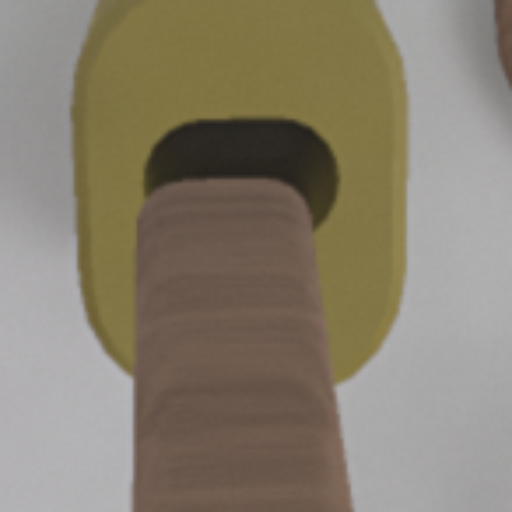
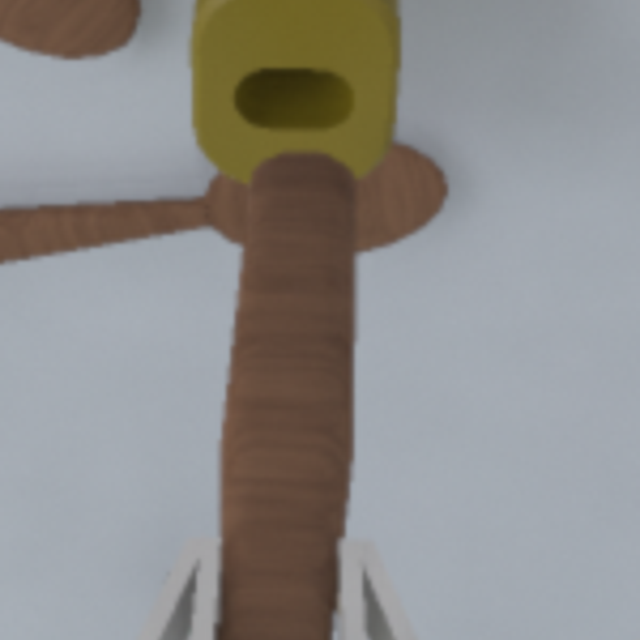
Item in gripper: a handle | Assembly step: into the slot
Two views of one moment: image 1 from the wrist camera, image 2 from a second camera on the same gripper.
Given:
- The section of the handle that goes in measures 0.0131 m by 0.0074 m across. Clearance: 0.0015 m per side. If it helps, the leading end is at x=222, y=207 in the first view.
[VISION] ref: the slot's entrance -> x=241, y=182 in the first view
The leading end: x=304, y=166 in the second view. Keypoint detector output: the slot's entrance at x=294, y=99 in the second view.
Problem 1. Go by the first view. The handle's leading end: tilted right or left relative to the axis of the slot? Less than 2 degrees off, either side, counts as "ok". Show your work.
Leading end at x=222, y=207
30 mm back along its center line: x=233, y=381
If it were straight, that would be at x=223, y=310
The difference has a component of 10.9 px right
At about 15.38 px/mm, that's 10.9 / 15.38 = 0.7 mm
Its back end leans asin(0.7 / 30) = 1° that way, so its leading end points left
Final answer: ok

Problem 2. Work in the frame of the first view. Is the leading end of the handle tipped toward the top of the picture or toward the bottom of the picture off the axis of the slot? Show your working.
Leading end at x=222, y=207
30 mm back along its center line: x=233, y=381
If it were straight, that would be at x=223, y=310
The difference has a component of 73.3 px toward the bottom of the picture
At about 14.98 px/mm, that's 73.3 / 14.98 = 4.9 mm
Its back end leans asin(4.9 / 30) = 9° that way, so its leading end points toward the top of the picture
Final answer: Up

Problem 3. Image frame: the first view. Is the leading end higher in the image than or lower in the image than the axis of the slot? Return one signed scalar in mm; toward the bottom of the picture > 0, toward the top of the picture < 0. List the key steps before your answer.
Leading end at x=222, y=207, slot at x=241, y=182
Gap along the axis ≈ 12.4 mm
Pushed straight in, it lands at x=221, y=173
Its miss has a component of 9.2 px toward the top of the picture
Scale that way ≈ 12.34 px/mm
Offset = 9.2 / 12.34 = 0.7 mm
Final answer: -0.7

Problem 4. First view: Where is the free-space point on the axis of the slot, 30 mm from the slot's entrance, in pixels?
x=245, y=273

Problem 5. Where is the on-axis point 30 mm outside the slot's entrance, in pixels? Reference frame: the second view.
x=288, y=259

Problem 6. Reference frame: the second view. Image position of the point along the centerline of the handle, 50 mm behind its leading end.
x=288, y=429

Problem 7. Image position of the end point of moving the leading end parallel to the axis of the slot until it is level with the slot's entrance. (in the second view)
x=305, y=104
